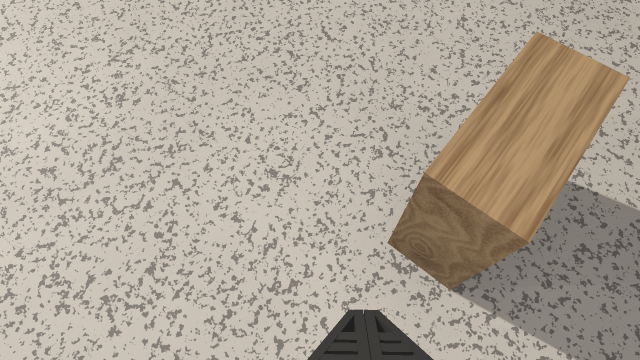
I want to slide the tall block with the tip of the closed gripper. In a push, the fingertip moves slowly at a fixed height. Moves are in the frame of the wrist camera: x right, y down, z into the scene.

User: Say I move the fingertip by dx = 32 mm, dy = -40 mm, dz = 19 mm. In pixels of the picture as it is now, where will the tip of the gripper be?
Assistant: (461, 165)

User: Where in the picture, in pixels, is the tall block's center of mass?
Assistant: (488, 173)

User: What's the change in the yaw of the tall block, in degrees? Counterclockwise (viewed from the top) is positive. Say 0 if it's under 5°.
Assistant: -8
